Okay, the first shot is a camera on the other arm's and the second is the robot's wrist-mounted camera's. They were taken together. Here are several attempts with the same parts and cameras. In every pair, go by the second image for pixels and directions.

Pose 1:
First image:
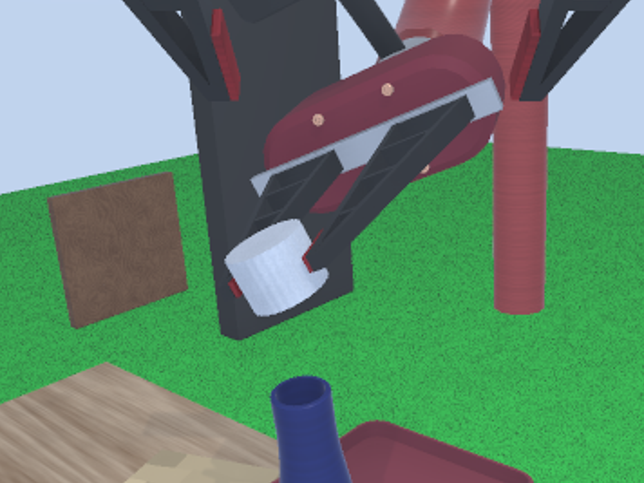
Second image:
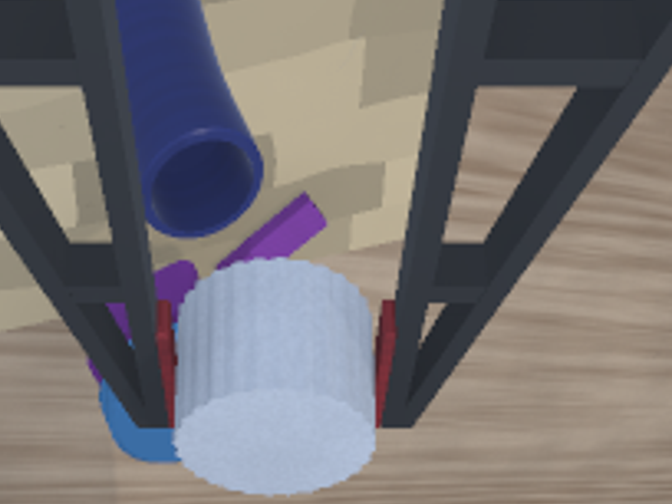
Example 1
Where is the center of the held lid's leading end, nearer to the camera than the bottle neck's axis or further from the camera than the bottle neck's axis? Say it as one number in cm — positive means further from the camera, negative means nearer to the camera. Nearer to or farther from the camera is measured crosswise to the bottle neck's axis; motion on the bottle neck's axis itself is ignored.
-0.55
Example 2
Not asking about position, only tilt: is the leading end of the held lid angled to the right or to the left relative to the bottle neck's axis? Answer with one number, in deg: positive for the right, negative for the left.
20

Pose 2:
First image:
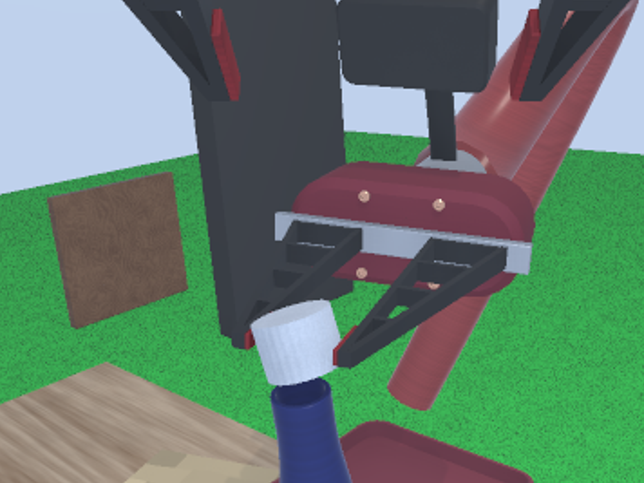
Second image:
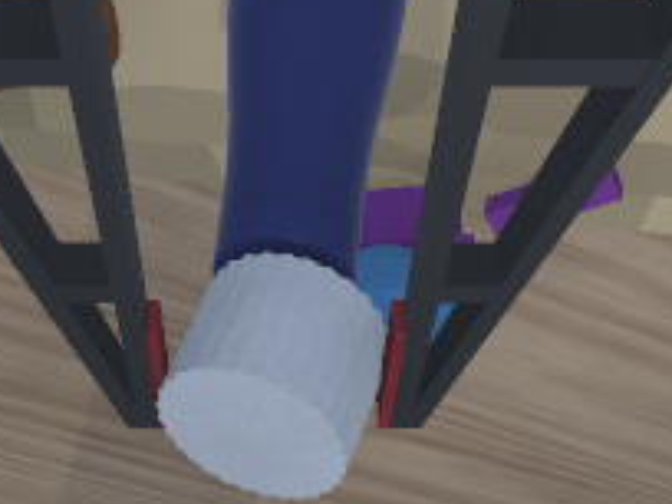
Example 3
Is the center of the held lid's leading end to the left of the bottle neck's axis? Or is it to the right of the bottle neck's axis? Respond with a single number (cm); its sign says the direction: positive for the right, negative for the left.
0.27
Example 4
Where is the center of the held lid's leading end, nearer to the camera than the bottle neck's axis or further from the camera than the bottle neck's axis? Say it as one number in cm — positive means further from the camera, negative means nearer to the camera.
-0.17
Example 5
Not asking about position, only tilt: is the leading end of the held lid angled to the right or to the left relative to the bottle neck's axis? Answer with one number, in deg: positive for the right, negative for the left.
14

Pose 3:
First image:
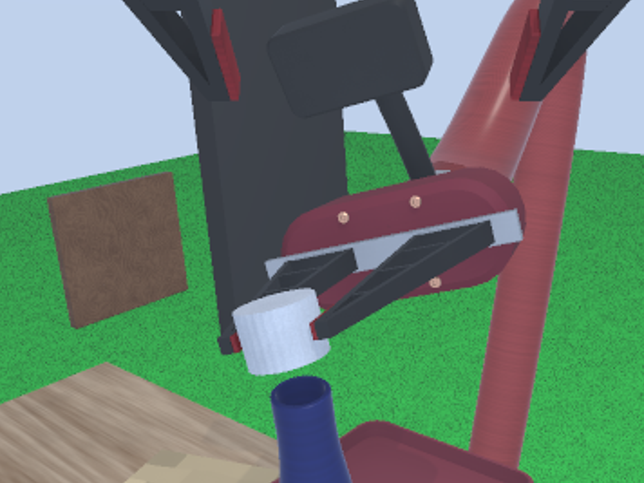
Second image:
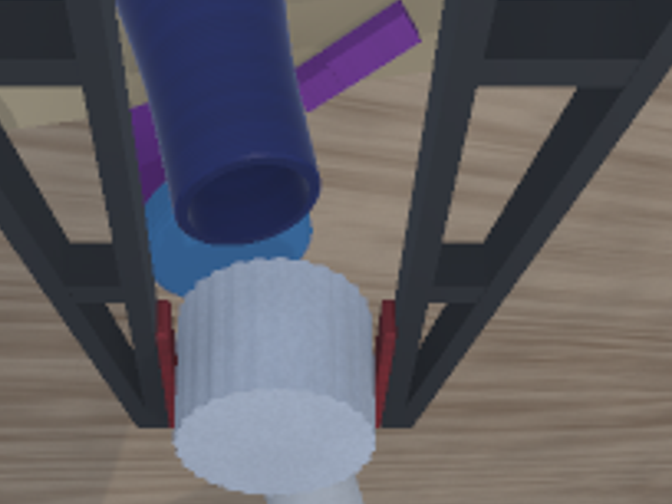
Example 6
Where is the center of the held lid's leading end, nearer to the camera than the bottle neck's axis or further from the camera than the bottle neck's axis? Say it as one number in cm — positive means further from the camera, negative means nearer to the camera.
0.48
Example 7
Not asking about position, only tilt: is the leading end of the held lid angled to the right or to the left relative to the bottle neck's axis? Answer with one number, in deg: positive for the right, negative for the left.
10

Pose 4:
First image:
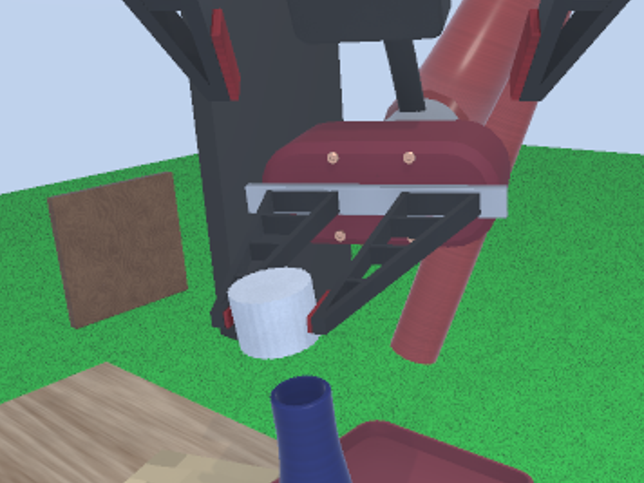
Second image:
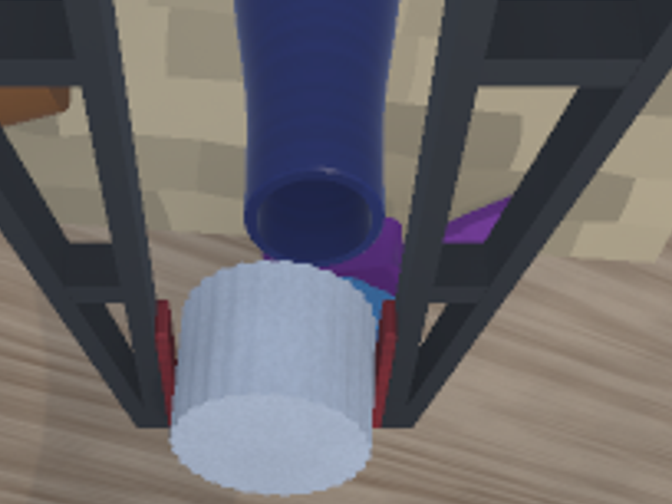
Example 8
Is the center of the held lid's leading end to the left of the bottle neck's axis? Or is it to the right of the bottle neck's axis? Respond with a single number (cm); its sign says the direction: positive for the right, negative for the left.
-0.45
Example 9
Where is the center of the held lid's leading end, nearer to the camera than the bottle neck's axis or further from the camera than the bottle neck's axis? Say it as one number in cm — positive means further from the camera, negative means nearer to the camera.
-0.18
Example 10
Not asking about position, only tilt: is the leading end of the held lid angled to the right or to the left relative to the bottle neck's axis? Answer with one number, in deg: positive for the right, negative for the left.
2

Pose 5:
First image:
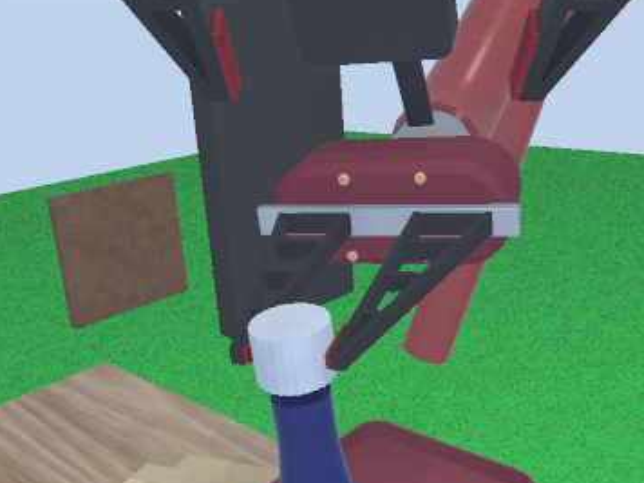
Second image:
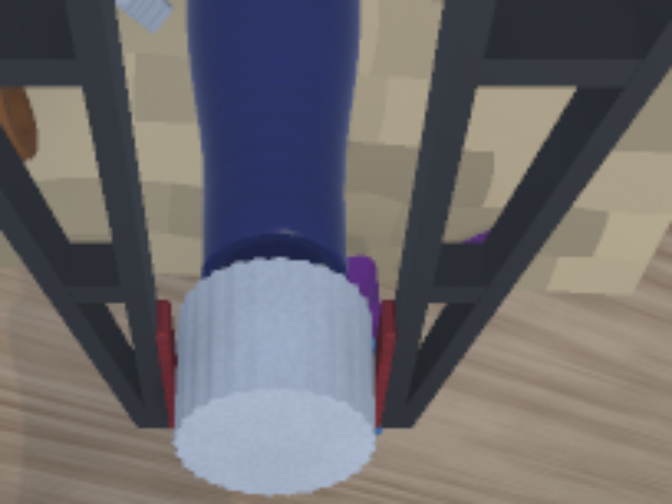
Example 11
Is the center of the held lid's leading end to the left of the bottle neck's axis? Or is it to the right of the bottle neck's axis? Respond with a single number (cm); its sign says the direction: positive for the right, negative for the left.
0.00
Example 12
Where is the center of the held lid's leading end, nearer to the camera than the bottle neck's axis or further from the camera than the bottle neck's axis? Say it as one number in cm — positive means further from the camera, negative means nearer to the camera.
0.00
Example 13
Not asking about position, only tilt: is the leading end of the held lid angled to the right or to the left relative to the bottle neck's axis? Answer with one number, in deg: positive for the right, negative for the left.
0
